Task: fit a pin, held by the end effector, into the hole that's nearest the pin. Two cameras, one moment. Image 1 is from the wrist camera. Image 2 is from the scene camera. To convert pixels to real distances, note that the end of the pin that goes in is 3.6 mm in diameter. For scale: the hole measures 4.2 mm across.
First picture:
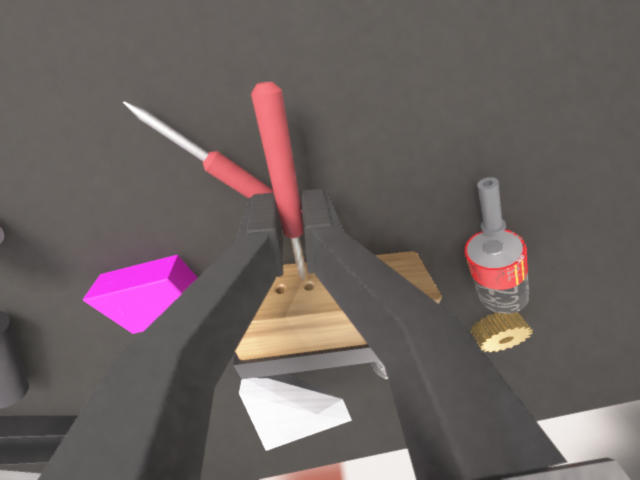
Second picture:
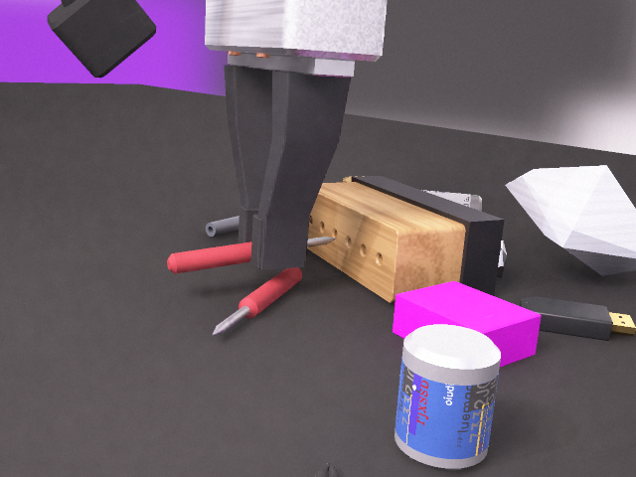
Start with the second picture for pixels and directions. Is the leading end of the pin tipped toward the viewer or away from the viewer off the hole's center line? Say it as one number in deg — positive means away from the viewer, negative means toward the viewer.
2.2
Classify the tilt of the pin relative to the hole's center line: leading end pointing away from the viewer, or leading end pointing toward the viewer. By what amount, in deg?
away, 2.2 degrees
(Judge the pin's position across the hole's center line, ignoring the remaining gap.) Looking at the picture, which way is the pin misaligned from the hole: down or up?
Up
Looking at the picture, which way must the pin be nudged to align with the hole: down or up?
Down
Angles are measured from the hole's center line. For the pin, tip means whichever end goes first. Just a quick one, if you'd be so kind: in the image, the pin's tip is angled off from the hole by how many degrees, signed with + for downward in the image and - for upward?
-3.8°
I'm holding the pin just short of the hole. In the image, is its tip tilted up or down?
Up
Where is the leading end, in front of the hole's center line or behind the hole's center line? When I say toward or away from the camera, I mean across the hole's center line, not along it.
in front
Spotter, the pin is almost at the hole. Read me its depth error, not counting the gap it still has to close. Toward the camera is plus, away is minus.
+3 mm
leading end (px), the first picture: (303, 280)
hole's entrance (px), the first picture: (309, 285)
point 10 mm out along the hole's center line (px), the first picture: (307, 272)
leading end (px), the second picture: (336, 238)
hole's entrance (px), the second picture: (348, 242)
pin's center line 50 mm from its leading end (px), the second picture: (233, 254)
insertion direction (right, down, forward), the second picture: [0.90, -0.07, 0.43]
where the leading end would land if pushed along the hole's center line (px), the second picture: (351, 237)
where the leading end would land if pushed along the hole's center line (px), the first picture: (304, 290)
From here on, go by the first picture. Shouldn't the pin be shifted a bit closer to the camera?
No
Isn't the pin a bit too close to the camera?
Yes
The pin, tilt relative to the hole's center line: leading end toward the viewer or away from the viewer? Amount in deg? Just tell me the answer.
toward, 3.0 degrees
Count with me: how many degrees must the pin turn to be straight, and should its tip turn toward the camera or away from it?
3.0 degrees, away from the camera.
